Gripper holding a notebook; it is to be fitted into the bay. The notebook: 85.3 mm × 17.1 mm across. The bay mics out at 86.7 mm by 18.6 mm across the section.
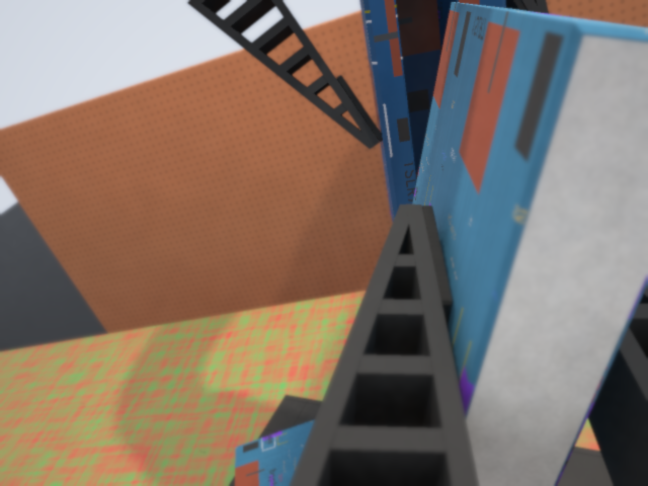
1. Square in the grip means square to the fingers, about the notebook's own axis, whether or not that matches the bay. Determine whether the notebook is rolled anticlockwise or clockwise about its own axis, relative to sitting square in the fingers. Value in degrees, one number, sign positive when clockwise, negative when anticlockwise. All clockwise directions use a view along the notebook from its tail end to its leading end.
6.1
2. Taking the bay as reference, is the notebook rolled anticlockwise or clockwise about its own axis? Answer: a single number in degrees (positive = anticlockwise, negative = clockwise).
-16.7
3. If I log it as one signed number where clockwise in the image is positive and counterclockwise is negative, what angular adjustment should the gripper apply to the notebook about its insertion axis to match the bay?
-16.7°
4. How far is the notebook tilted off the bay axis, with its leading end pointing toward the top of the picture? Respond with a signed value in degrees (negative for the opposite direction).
-1.5
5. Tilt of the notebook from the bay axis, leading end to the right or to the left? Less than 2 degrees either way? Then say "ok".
right
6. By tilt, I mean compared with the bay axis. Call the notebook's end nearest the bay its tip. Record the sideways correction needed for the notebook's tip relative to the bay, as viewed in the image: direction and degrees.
Left, 4.7°
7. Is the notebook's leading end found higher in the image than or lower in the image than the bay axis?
lower
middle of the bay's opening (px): (435, 104)
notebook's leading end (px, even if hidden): (449, 152)
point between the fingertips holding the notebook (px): (475, 230)
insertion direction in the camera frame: [0.03, -0.46, 0.89]
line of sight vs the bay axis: 16.2 degrees
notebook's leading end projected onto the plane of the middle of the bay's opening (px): (439, 135)
